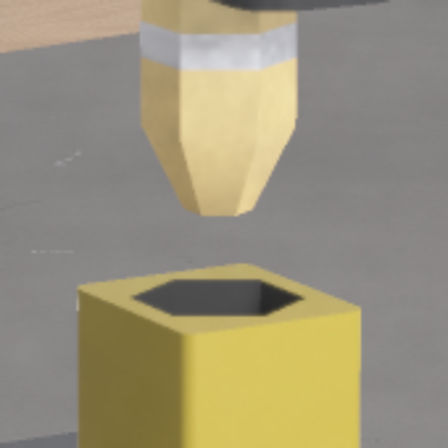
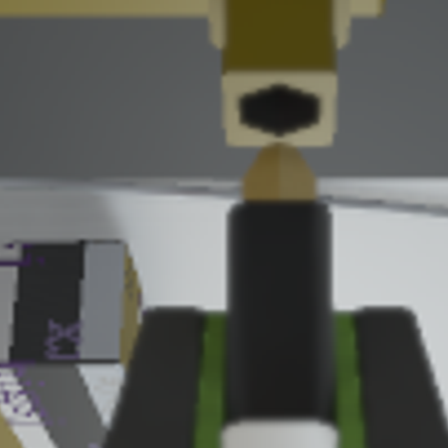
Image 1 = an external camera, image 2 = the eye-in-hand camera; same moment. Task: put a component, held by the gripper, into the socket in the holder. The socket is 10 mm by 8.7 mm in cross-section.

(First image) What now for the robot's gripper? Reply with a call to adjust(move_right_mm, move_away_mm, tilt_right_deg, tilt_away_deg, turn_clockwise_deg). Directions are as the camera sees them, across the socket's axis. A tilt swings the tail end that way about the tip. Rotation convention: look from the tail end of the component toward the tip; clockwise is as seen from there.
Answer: adjust(0.0, 0.0, 0, 0, 0)
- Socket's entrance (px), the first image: (217, 297)
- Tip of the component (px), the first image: (218, 208)
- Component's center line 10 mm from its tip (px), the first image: (218, 31)
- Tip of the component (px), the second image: (279, 151)
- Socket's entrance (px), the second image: (279, 110)
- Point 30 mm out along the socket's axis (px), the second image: (279, 370)
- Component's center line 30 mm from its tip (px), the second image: (279, 421)
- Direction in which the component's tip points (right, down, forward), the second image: [0.00, -0.88, 0.48]
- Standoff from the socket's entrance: 5.1 mm
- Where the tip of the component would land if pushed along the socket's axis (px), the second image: (279, 110)
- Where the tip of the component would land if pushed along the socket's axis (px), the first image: (217, 297)
